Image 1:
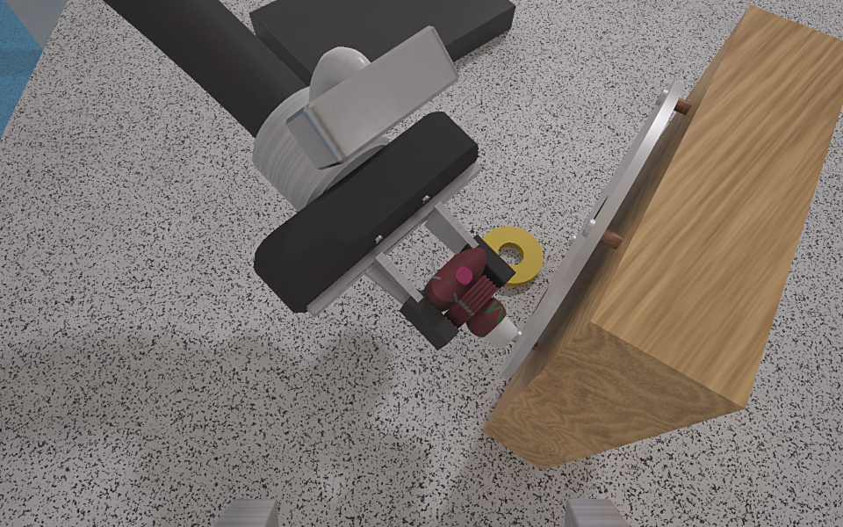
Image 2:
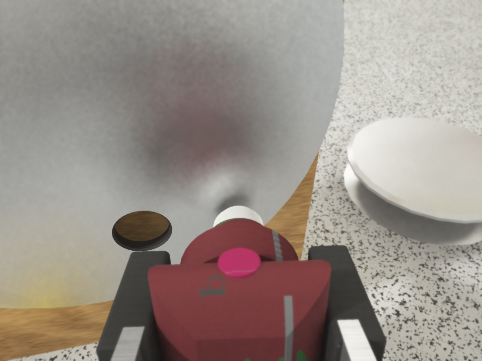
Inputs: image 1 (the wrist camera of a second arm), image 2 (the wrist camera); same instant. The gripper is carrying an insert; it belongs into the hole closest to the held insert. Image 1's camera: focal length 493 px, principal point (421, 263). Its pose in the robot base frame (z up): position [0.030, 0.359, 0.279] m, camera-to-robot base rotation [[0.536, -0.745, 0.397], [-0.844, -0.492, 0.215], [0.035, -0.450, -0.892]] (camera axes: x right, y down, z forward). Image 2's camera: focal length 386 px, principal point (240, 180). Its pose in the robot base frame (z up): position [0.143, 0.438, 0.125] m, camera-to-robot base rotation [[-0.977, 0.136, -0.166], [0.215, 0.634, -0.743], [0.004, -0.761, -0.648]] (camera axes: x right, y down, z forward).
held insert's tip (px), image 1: (508, 340)
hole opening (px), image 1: (540, 301)
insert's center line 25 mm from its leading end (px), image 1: (474, 305)
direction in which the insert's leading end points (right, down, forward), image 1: [0.70, 0.71, -0.09]
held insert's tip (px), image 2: (238, 222)
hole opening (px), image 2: (142, 231)
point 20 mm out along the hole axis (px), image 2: (144, 285)
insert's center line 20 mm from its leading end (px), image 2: (239, 265)
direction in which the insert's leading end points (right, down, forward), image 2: [-0.02, -0.47, 0.88]
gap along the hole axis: 4 mm
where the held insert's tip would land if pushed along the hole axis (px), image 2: (235, 213)
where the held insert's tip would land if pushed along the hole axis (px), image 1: (515, 344)
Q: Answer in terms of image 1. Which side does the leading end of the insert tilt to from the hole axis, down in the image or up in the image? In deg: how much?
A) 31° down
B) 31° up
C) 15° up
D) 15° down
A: D
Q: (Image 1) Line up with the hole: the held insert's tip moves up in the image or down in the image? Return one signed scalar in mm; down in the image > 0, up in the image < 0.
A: -26
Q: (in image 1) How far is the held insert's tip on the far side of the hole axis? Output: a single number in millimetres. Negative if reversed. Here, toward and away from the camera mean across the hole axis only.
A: -14
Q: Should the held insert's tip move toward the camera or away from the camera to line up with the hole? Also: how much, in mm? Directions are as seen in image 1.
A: 14 mm away
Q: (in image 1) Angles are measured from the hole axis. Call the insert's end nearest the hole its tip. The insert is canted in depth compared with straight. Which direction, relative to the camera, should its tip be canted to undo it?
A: Toward the camera
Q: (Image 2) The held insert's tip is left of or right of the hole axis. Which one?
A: right
